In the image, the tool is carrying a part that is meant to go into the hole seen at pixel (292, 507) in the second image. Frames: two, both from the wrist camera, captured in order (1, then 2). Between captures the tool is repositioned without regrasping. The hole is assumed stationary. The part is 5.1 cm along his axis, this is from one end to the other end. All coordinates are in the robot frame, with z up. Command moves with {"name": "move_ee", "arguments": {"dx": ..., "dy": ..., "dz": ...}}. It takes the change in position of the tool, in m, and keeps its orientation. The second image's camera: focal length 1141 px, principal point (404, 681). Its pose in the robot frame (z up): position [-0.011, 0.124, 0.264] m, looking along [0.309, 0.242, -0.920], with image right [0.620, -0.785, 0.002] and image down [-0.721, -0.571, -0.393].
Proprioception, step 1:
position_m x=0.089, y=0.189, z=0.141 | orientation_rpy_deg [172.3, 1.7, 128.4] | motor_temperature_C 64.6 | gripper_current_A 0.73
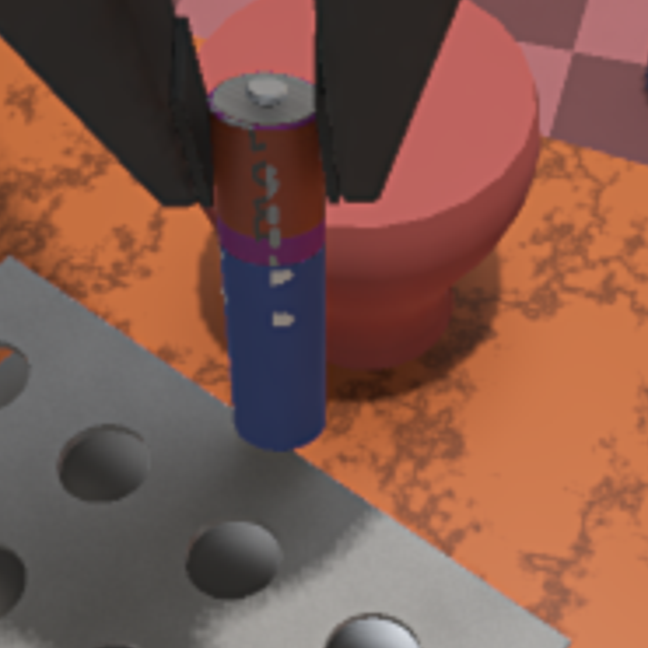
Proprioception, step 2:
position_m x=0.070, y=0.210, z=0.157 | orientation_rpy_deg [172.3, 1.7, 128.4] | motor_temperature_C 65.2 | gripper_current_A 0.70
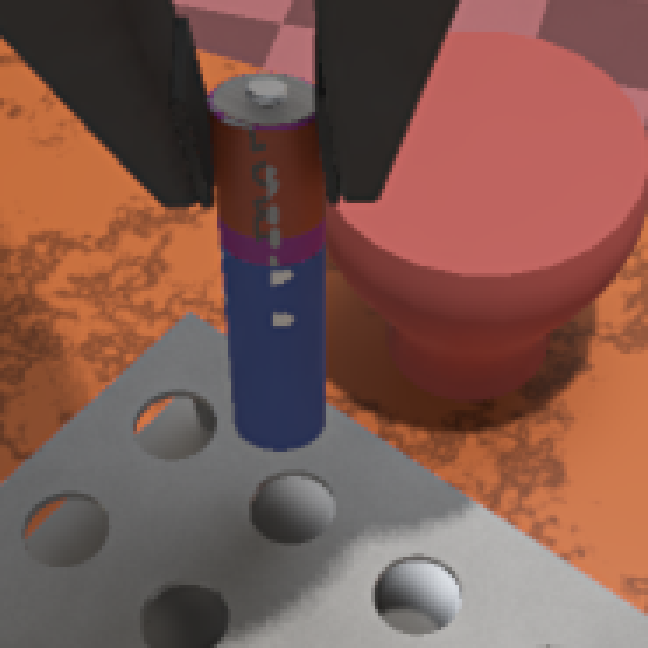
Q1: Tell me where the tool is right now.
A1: x=0.070, y=0.210, z=0.157
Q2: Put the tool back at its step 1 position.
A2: {"name": "move_ee", "arguments": {"dx": 0.019, "dy": -0.021, "dz": -0.016}}
